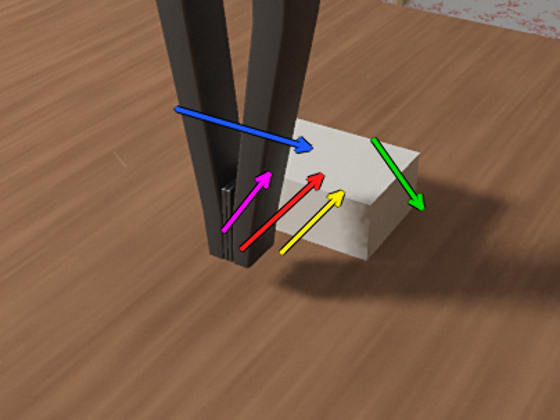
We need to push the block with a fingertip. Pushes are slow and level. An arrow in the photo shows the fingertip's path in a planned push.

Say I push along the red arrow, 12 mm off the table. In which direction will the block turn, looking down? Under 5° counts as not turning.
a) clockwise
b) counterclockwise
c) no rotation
c
